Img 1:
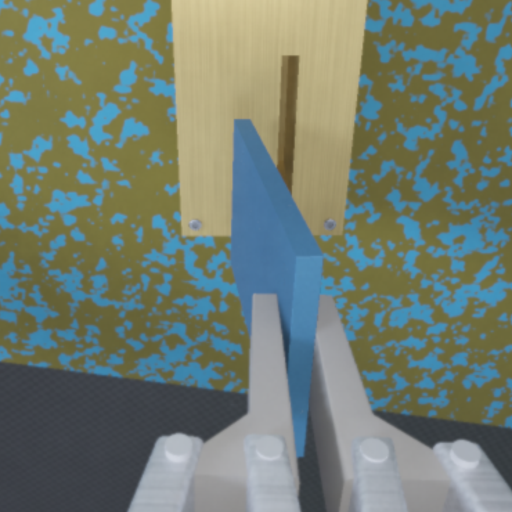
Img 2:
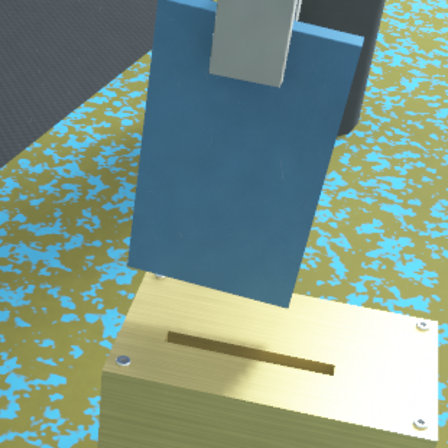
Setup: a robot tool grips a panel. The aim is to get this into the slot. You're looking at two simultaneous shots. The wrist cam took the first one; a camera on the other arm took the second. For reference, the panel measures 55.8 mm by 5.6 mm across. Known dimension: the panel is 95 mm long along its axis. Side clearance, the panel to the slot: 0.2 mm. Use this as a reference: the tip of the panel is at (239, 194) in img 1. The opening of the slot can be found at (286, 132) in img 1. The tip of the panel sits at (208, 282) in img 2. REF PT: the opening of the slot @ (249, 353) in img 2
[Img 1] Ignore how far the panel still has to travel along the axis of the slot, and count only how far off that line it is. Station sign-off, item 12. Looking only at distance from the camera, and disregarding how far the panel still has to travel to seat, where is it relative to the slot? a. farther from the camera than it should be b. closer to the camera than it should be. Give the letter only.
a
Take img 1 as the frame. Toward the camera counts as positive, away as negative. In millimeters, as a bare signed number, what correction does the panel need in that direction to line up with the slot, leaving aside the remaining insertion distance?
15.7
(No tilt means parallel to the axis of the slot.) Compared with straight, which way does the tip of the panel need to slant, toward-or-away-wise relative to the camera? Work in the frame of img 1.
Toward the camera
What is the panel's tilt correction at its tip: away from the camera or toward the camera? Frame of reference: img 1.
The tip needs 2° toward the camera.
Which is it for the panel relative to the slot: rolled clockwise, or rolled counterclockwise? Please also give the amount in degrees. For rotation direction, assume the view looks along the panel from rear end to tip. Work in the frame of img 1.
clockwise, 1 degree
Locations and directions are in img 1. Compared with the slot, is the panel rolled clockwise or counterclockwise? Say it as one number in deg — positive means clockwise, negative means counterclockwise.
1
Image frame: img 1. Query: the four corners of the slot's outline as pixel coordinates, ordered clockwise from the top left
(281, 55), (299, 55), (291, 201), (275, 201)
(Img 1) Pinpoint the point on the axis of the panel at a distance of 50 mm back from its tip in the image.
(264, 263)
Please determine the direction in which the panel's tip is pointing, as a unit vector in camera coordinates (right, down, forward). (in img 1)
[-0.10, -0.44, 0.89]
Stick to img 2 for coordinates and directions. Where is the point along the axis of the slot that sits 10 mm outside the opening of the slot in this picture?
(253, 328)
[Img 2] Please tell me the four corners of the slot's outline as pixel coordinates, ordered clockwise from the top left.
(168, 330), (335, 364), (333, 376), (164, 341)
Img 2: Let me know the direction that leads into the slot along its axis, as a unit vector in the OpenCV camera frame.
[-0.09, 0.79, 0.61]
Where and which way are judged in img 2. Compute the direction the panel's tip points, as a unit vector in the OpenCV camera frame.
[-0.13, 0.70, 0.70]
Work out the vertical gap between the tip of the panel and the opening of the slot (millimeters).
12.6 mm
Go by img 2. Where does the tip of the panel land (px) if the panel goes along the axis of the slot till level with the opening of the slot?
(204, 313)
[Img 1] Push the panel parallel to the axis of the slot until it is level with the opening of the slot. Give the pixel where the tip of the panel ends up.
(239, 178)
